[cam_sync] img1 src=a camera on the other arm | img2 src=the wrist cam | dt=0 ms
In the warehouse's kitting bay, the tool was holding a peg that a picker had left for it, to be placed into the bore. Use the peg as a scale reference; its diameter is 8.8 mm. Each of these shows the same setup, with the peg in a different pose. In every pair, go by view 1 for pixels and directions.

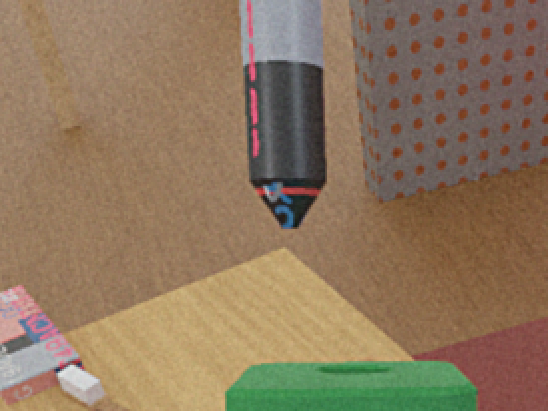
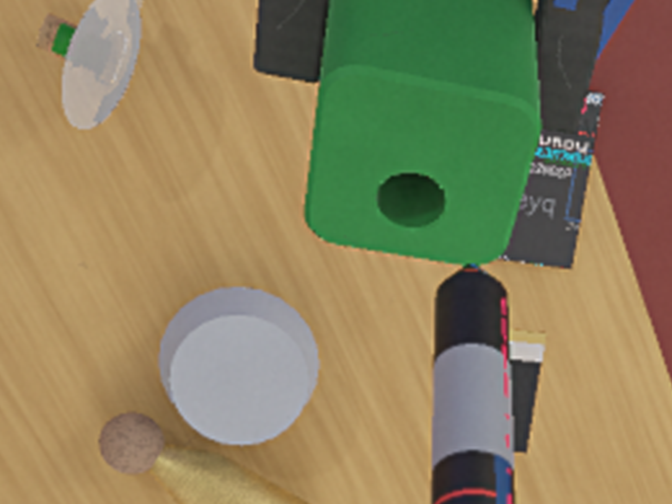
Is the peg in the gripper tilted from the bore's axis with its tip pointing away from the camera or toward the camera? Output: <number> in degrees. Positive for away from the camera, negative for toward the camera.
0
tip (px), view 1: (290, 229)
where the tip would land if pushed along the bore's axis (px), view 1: (295, 374)
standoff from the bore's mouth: 16.8 mm

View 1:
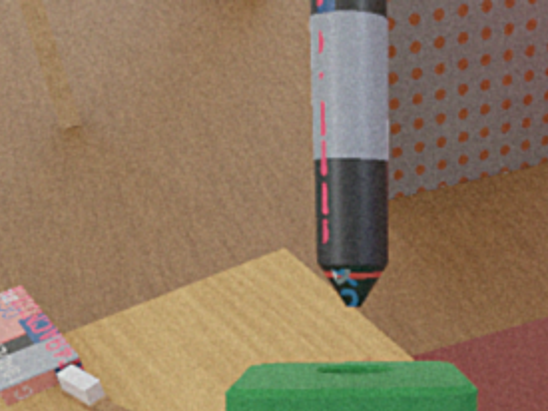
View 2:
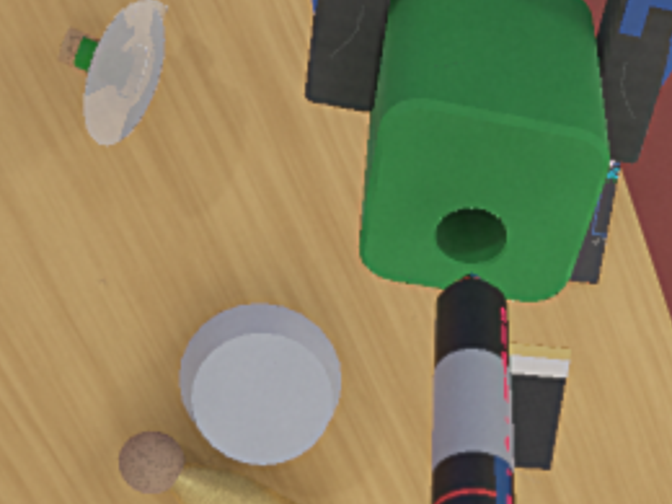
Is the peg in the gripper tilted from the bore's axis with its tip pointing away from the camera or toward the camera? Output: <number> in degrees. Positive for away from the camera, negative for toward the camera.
2
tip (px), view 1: (353, 306)
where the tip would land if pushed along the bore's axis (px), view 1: (354, 369)
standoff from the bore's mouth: 7.7 mm
